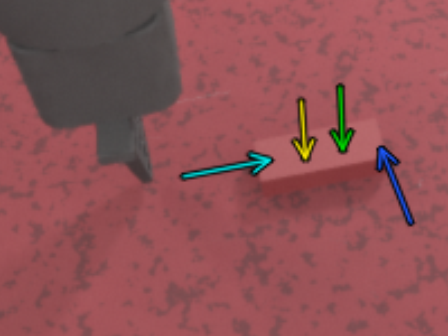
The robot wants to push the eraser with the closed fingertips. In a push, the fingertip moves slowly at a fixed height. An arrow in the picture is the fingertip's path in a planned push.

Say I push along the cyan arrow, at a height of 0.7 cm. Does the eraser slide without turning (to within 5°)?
Yes.
